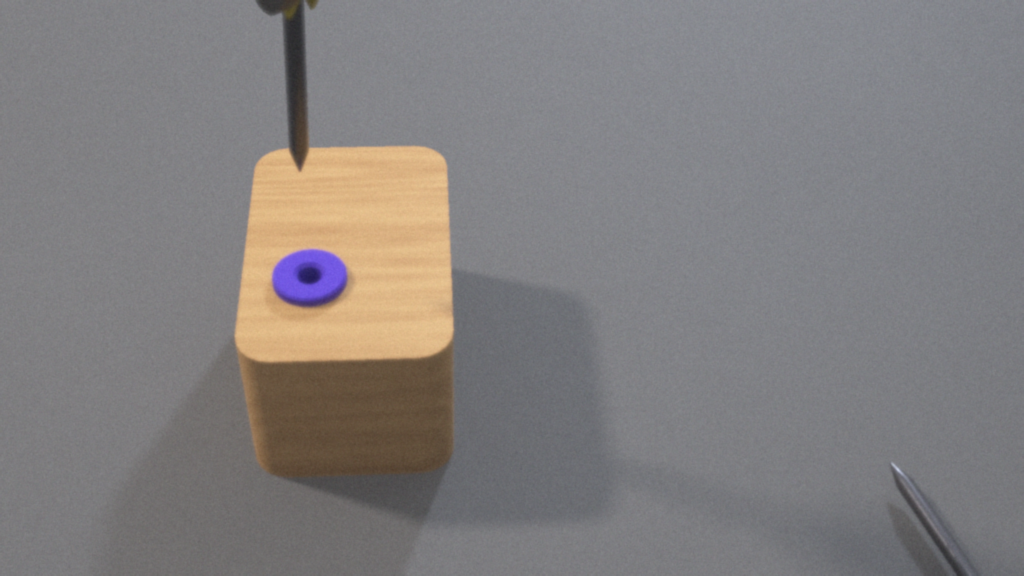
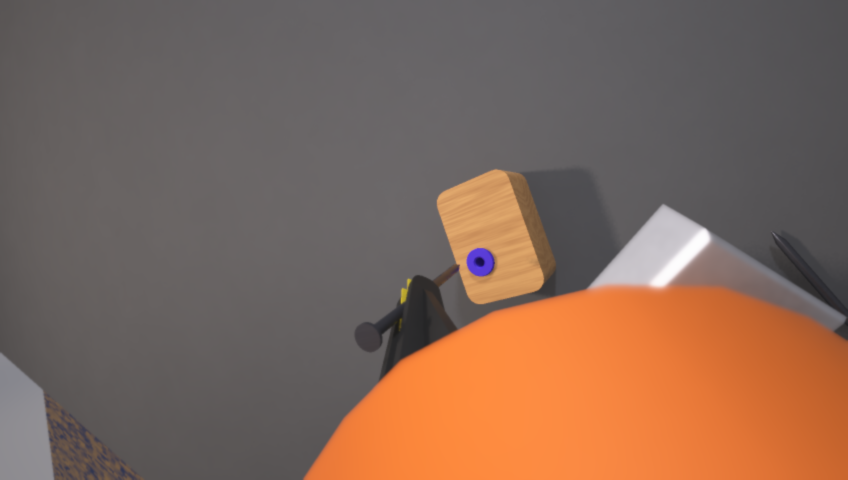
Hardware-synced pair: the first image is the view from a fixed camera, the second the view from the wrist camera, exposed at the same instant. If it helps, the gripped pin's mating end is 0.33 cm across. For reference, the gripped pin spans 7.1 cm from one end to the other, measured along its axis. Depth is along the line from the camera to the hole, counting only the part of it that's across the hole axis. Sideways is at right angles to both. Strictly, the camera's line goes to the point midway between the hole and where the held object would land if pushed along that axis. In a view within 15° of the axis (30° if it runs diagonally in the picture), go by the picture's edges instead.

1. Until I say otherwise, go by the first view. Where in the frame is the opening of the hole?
x=309, y=273
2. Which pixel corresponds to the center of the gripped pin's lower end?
x=300, y=170
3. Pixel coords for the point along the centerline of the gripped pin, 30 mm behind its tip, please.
x=294, y=32
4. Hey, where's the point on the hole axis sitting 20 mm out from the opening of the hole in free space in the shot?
x=299, y=188
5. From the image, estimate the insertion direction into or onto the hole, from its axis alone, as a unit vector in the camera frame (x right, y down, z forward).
[-0.02, 0.71, 0.71]
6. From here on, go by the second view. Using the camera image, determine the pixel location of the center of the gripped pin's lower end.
x=459, y=265
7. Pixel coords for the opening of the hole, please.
x=479, y=262
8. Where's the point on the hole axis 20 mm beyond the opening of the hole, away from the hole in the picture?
x=462, y=270
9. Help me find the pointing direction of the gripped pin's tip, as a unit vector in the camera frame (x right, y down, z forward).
[0.40, -0.19, 0.90]
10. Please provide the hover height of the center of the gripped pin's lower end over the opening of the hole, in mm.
21.5 mm
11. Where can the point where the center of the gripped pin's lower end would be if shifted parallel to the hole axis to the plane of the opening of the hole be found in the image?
x=477, y=256
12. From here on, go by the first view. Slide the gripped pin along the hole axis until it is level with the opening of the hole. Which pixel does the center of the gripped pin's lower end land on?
x=310, y=262
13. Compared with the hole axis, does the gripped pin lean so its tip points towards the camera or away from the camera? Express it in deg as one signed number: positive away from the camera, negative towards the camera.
6
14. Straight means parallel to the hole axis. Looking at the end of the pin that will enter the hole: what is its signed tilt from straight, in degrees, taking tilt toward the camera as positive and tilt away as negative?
-6°
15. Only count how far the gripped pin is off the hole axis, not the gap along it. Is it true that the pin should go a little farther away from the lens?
No
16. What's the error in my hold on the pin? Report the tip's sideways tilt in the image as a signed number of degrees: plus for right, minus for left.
-3°
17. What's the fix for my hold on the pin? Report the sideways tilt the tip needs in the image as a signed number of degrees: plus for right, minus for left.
3°
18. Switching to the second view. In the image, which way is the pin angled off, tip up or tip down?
Tip up
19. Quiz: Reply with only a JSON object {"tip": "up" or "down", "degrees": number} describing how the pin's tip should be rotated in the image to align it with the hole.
{"tip": "down", "degrees": 6}
